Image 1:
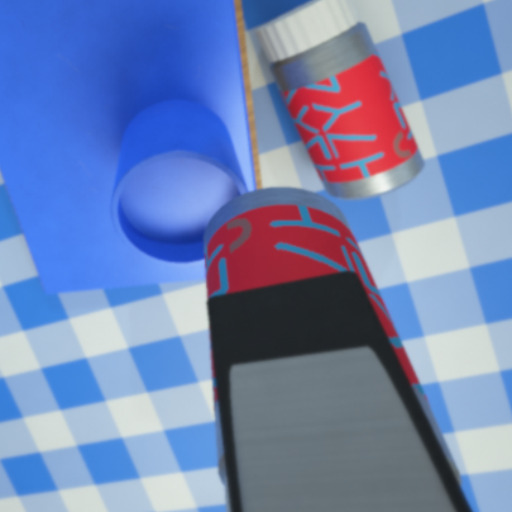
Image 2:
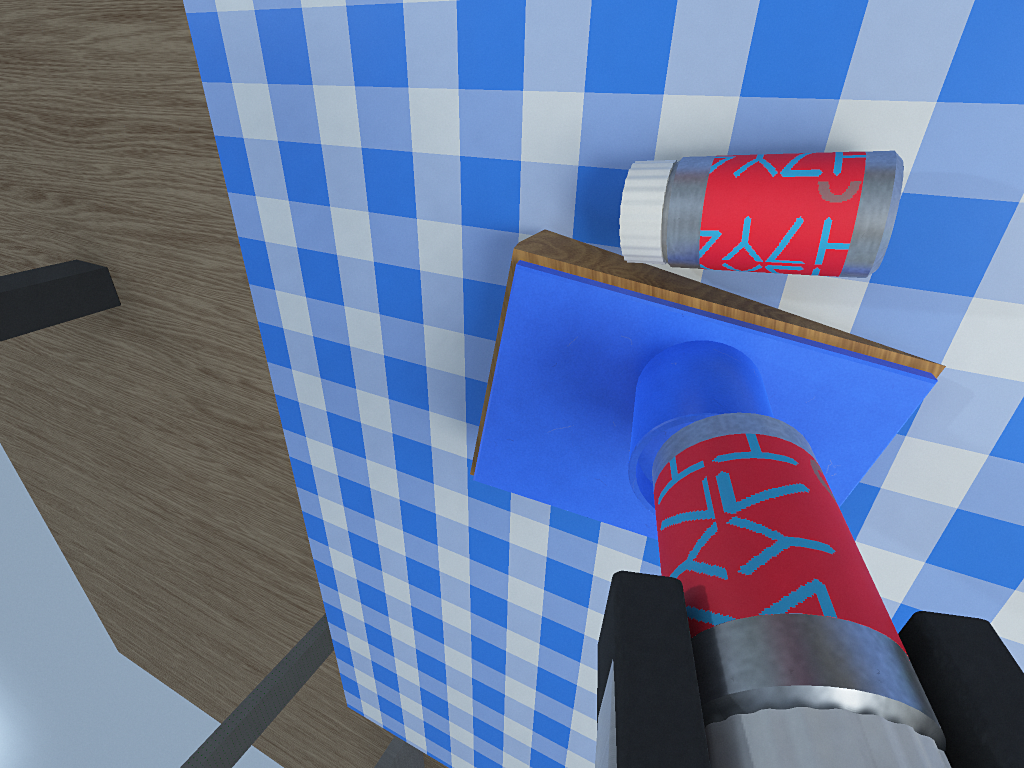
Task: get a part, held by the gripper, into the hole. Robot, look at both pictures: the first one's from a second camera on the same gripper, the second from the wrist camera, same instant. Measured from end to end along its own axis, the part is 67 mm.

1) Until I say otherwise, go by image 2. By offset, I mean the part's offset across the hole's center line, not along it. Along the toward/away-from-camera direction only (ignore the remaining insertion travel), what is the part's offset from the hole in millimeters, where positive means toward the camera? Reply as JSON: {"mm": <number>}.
{"mm": 21.9}
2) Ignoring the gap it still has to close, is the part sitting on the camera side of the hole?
Yes
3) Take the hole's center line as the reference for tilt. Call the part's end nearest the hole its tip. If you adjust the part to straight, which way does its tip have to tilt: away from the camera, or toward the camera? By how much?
Away from the camera, 6 degrees
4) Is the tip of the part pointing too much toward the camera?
Yes
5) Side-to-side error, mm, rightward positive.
5.5 mm
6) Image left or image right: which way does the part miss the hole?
Image right
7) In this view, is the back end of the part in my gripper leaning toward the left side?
No
